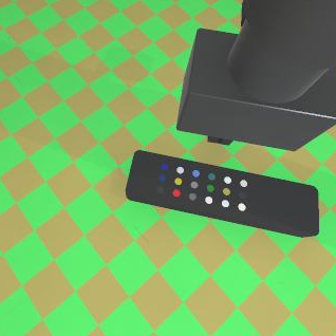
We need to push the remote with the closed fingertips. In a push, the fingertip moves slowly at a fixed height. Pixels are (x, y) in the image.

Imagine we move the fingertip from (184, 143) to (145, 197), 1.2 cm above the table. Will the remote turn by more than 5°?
Yes.
